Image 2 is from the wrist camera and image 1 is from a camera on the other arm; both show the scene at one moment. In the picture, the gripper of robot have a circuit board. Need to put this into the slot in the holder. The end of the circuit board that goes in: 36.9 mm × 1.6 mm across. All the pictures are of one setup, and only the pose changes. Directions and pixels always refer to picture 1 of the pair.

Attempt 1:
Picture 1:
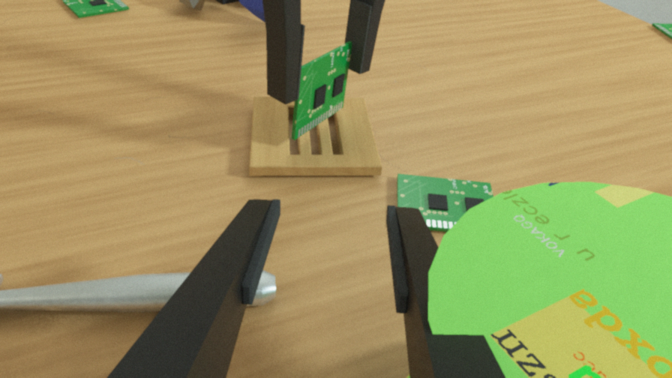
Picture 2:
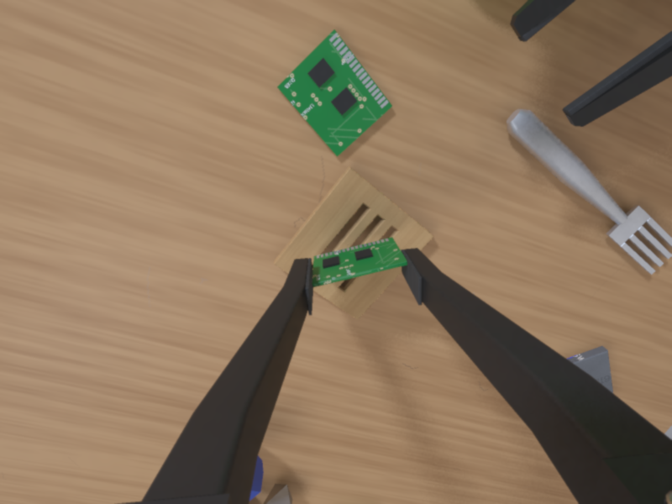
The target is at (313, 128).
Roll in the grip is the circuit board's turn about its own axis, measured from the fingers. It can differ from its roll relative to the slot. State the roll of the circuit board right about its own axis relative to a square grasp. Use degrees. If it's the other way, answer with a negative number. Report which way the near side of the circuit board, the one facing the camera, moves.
+9
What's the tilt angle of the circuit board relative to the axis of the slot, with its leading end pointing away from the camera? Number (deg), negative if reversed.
0
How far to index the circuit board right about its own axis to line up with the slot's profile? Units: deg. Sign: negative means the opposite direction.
+38
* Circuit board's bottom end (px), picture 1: (318, 122)
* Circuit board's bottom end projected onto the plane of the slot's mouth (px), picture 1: (318, 130)
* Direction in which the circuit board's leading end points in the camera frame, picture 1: [-0.12, 0.79, 0.60]

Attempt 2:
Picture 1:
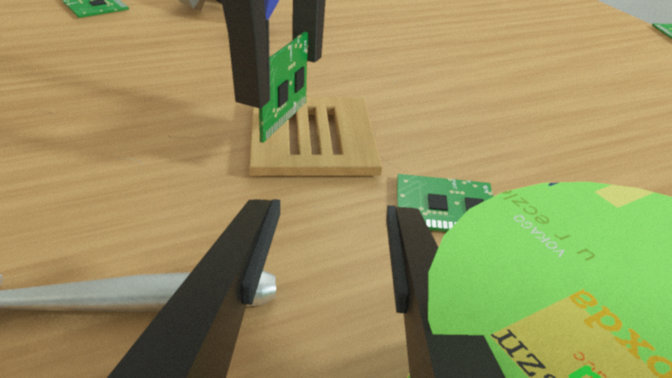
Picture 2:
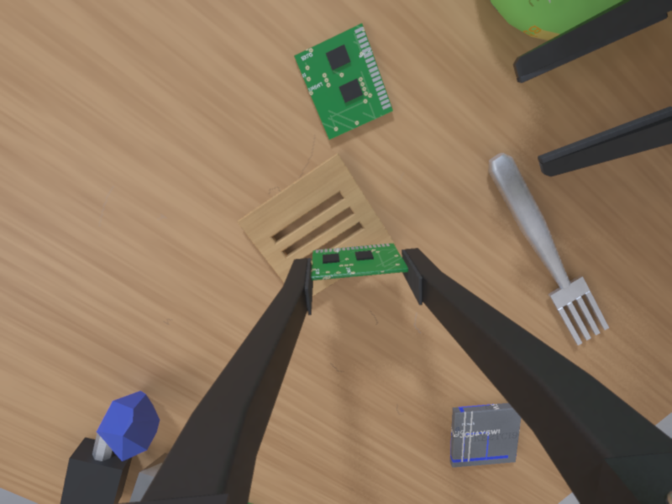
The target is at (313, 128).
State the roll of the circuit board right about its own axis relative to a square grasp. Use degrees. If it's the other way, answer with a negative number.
0
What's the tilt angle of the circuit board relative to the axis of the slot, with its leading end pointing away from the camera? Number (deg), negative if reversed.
-1
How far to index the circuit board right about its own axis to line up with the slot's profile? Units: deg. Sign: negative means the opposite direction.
+28
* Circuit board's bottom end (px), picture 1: (284, 121)
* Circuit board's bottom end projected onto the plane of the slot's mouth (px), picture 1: (284, 142)
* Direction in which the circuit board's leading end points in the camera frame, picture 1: [-0.06, 0.80, 0.59]
